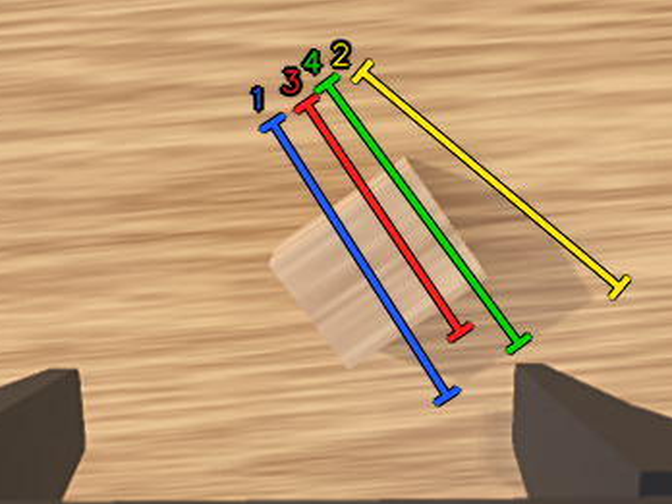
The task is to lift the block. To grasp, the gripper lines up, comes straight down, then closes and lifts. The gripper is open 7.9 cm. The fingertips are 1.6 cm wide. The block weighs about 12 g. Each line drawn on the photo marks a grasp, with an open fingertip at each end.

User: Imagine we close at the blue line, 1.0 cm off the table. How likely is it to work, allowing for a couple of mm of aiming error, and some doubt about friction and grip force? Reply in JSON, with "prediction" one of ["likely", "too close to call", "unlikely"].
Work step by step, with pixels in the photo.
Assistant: Open fingertips: (272, 122) and (447, 396)
Way in: clear.
The fingers overlap it by 0.7 cm from their tips.
Width at the pads: 3.1 cm
Once gripped, the pads press on it head-on.
Weight: about 12 g
Center of mass: (376, 260), 0.3 cm horizontally from the middle of where it's gripped
The pads can hold that.
Answer: {"prediction": "likely"}
